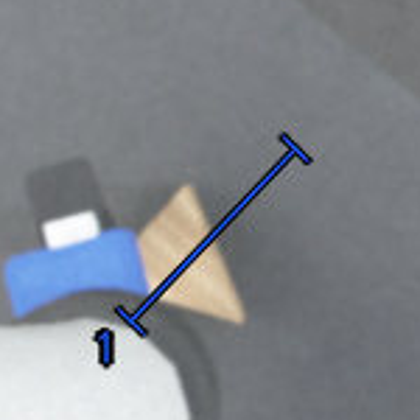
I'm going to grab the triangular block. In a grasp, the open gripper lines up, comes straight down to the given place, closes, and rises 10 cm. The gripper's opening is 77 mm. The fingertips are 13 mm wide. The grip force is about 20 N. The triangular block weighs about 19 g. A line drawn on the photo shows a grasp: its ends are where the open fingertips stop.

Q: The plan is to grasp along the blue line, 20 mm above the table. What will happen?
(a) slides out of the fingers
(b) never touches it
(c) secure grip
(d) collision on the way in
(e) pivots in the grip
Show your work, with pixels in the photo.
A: Open fingertips: (130, 321) and (295, 149)
Way in: clear.
The fingers overlap it by 18 mm from their tips.
Width at the pads: 28 mm
Once gripped, the pads press on it about 25° from head-on.
Weight: about 19 g
Center of mass: (179, 261), 2 mm horizontally from the middle of where it's gripped
The pads can hold that.
Answer: c
